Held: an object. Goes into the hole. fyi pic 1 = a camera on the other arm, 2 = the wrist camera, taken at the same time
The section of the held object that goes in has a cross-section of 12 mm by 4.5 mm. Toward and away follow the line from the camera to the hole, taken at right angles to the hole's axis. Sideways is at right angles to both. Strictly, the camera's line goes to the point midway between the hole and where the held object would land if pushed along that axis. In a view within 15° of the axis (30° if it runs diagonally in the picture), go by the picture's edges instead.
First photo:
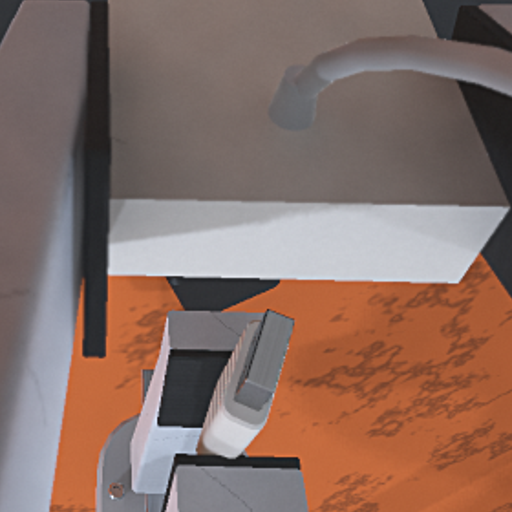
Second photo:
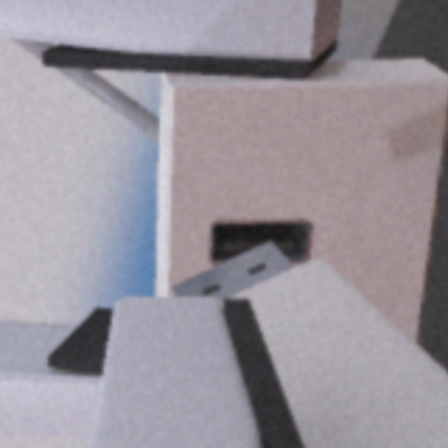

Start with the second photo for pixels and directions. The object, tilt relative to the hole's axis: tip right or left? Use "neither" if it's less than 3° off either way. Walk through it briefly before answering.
Tip at [227, 280]
30 mm back along its center line: [313, 389]
If it were straight, that would be at [264, 390]
The difference has a component of 46.1 px right
At about 11.48 px/mm, that's 46.1 / 11.48 = 4.0 mm
Its rear end leans asin(4.0 / 30) = 8° that way, so its tip points left
So: Left

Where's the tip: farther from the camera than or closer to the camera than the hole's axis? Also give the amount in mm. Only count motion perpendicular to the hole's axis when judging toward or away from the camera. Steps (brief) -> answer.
The second photo: tip at [227, 280], hole at [260, 242]
The first photo: tip at [270, 349], hole at [267, 195]
Let g be the gap along the axis, d the offset away from the second photo's camera, and s the offset to the right in the second photo
s ≈ -5.4 mm
In the second photo it looks 2.2 mm out along the axis: 0.32 g + 0.94 d + 0.05 s = 2.2
In the first photo it looks 22.0 mm out along the axis: 0.62 g - 0.05 d - 0.78 s = 22.0
Solving: g = 28.1 mm, d = -6.9 mm
So: Closer, 6.9 mm

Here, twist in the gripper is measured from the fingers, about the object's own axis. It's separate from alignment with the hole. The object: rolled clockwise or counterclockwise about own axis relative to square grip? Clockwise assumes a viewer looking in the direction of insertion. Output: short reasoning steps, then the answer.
Across its tip, its midline runs from [177, 302] to [277, 258]
Square in the fingers, that would run from [174, 283] to [279, 277]
So it's rolled about 22° counterclockwise
So: Counterclockwise

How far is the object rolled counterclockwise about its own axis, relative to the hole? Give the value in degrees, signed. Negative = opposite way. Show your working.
Across its tip, its midline runs from [177, 302] to [277, 258]
Matched to the hole, that would run from [174, 283] to [279, 277]
So it's rolled about 22° counterclockwise
So: 22
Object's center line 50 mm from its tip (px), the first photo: [222, 424]
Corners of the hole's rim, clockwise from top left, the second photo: [213, 223], [309, 222], [306, 261], [211, 262]
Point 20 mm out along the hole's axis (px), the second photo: [282, 292]
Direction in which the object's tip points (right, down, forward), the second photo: [-0.13, -0.47, 0.87]
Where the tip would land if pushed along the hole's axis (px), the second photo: [203, 211]
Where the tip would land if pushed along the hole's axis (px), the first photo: [310, 246]
